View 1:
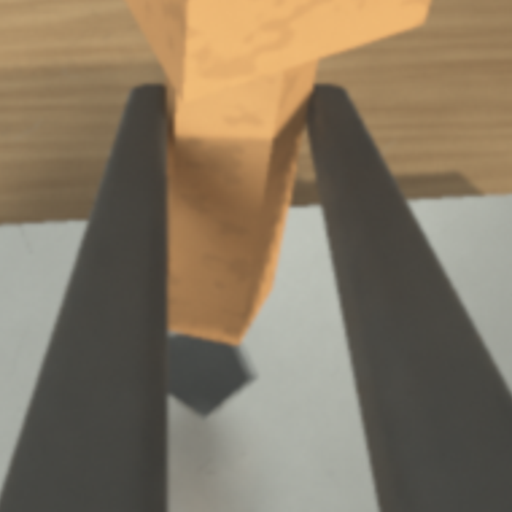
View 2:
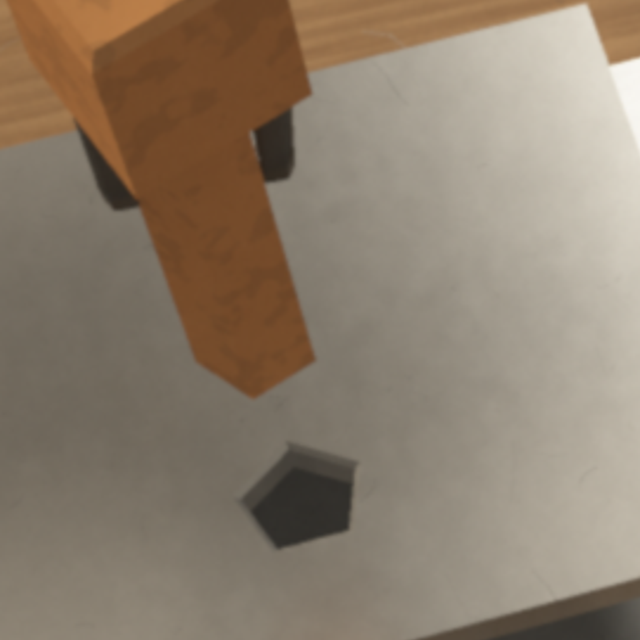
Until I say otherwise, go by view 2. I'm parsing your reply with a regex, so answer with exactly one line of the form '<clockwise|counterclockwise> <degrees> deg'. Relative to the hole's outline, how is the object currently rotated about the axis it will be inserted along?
counterclockwise 19 deg

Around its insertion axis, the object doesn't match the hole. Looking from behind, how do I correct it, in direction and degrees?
Clockwise by 19°

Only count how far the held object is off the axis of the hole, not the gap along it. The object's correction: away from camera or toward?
Toward the camera.

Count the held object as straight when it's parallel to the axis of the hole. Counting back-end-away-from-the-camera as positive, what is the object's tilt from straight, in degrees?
-5 degrees

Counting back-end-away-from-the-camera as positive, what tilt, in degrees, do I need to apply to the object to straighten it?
5 degrees
